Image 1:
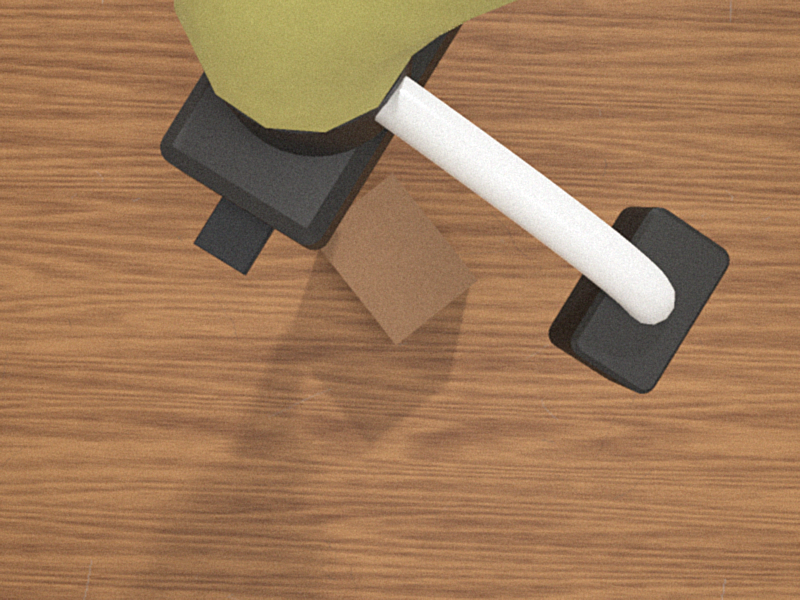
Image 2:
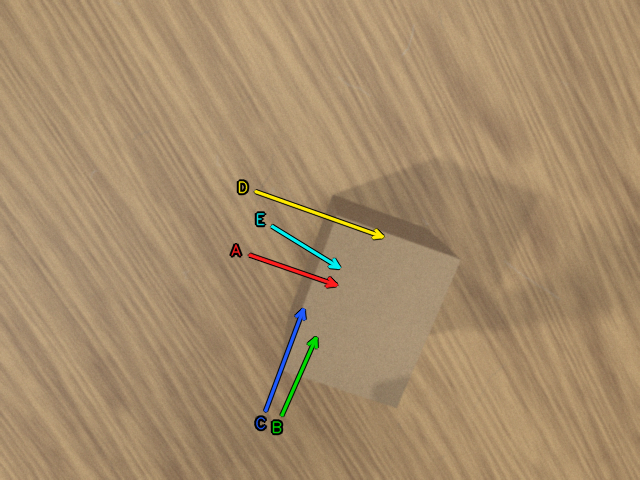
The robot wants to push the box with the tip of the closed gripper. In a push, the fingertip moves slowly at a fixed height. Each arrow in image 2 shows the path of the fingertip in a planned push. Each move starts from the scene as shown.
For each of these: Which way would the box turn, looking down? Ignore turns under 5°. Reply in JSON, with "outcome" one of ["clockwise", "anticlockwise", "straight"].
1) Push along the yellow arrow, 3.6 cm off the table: {"outcome": "clockwise"}
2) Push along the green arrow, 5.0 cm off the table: {"outcome": "clockwise"}
